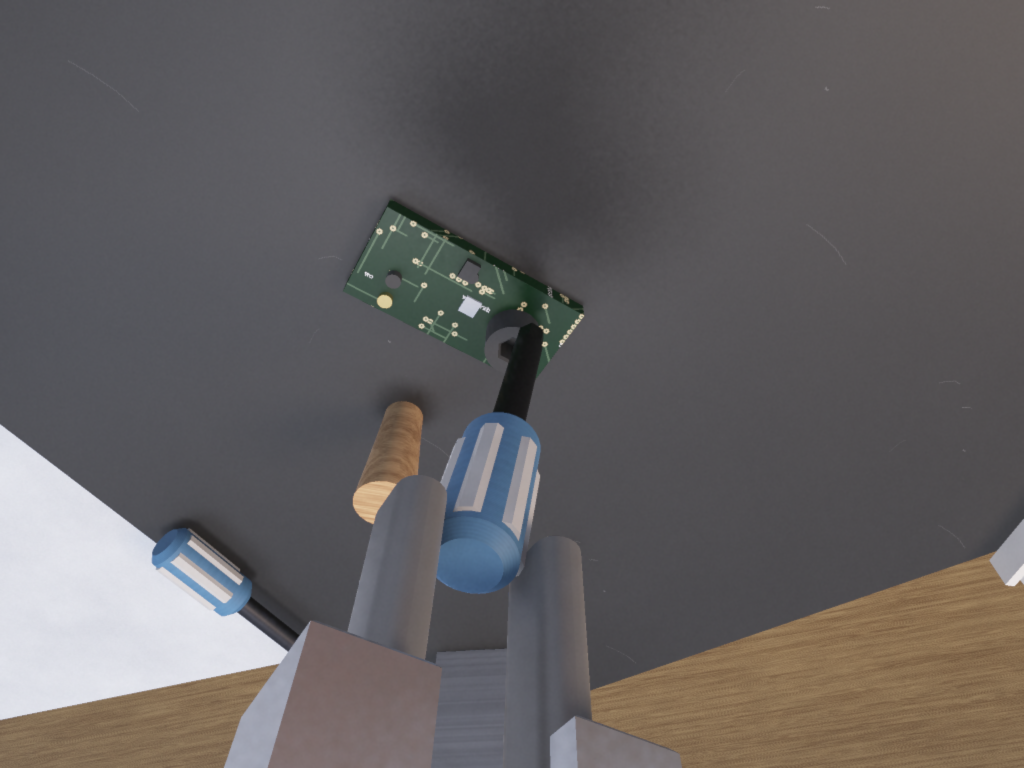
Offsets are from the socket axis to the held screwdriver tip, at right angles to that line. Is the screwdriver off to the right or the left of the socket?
It's off to the right.

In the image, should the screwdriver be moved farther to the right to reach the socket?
No

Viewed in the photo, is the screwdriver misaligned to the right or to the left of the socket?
Right

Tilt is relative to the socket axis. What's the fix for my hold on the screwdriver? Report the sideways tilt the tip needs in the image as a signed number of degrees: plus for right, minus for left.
-6.7°

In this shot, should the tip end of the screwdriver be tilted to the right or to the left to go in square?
It should be tilted to the left.

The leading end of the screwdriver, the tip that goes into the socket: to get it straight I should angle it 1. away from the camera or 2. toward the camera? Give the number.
2

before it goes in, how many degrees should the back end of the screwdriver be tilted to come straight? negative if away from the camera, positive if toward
-7.2°

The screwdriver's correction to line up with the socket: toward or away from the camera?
Away

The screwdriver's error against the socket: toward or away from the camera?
Toward
